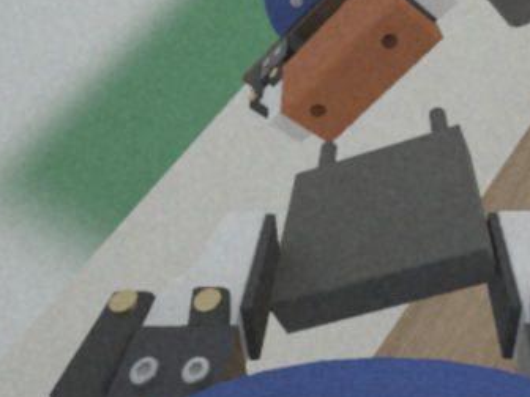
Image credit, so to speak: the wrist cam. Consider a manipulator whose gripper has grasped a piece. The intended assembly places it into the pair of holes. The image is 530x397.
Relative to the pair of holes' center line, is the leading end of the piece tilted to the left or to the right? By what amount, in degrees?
right, 7°

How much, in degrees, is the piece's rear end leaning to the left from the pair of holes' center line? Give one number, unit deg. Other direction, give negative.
+7

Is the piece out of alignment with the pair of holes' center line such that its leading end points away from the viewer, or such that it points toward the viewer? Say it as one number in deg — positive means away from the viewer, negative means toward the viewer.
+4

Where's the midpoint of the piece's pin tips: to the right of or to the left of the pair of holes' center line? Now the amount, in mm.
right, 6.4 mm

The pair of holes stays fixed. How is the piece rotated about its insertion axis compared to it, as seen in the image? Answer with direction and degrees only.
clockwise 26 degrees

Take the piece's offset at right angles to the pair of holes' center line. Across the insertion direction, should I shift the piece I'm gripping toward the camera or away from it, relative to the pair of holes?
I should shift it toward the camera.

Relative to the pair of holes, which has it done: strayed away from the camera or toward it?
away

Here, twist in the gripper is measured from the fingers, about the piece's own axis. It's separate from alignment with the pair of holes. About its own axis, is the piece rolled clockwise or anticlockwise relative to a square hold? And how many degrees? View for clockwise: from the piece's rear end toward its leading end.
anticlockwise, 21°
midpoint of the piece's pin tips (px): (382, 130)
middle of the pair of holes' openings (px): (352, 77)
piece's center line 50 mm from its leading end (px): (381, 264)
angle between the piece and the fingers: 0°

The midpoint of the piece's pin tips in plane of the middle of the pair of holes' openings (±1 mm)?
no
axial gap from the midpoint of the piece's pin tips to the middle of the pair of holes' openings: 20.2 mm
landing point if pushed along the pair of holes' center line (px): (374, 93)
